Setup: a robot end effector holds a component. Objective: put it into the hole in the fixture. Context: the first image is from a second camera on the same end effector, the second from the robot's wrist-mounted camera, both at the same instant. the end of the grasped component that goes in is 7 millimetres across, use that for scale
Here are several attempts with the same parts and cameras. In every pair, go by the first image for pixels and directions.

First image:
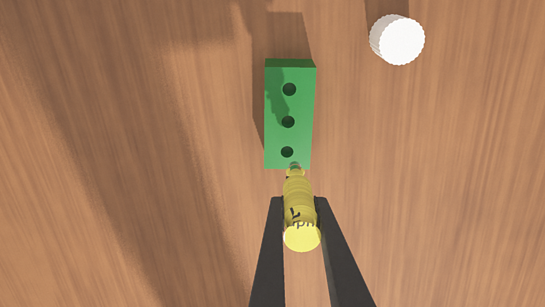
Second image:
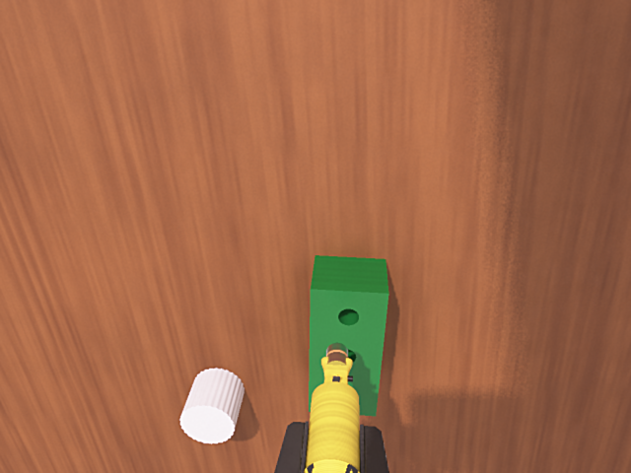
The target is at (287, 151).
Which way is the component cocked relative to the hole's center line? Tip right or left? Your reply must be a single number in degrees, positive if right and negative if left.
1
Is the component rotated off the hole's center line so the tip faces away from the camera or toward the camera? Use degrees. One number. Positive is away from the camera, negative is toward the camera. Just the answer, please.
0

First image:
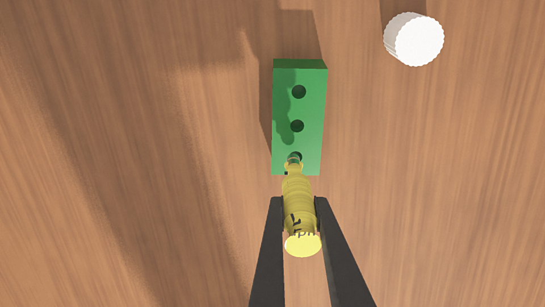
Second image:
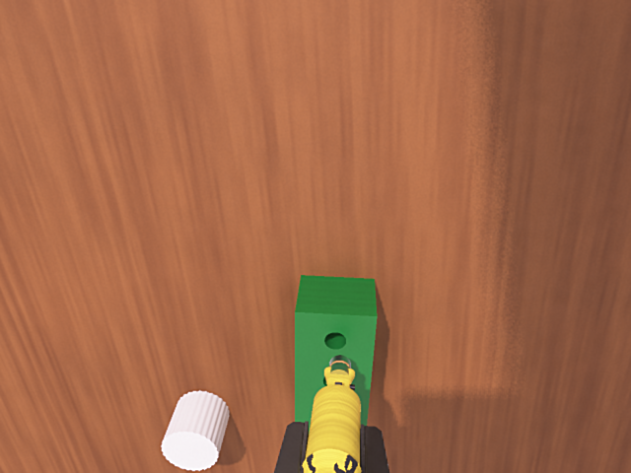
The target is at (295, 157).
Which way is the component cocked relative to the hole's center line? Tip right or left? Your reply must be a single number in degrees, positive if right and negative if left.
-1
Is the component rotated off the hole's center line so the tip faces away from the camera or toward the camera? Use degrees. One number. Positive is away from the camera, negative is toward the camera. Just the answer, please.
-9

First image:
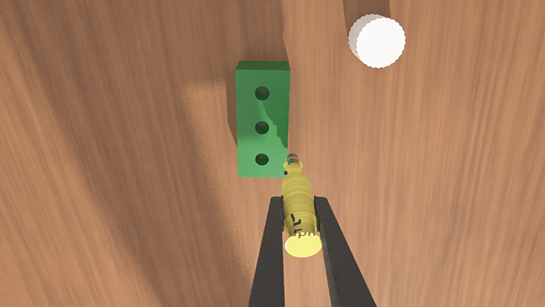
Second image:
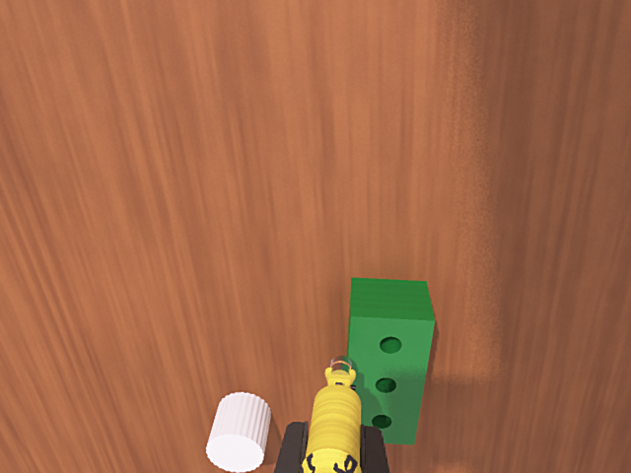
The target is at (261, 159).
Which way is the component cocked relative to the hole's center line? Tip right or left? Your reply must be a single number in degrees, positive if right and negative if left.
-2
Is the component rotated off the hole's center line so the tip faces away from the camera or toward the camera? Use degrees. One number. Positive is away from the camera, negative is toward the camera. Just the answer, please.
-10

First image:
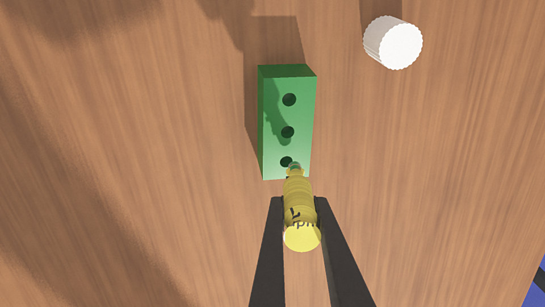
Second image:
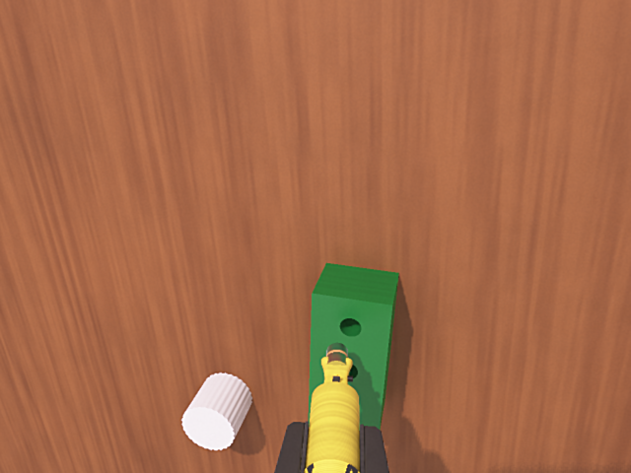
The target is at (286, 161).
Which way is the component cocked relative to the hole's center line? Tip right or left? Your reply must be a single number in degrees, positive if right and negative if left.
8
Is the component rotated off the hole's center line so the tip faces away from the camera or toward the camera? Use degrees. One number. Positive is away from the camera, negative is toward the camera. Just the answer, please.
7

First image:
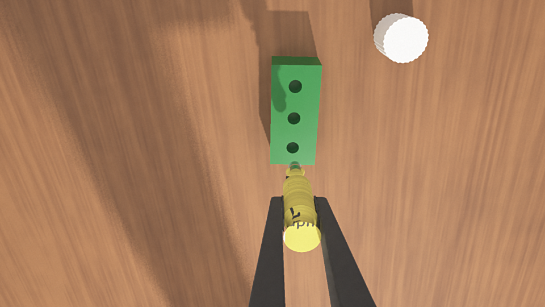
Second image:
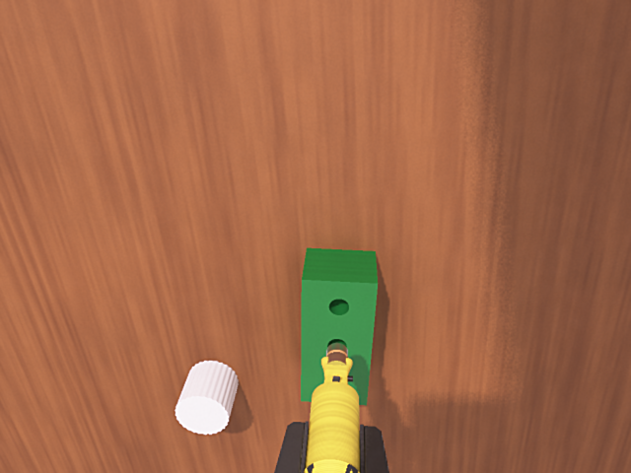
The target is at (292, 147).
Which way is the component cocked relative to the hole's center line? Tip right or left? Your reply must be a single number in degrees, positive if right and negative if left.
0
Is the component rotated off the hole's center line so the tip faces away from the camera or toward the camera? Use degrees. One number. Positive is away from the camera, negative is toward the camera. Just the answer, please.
0
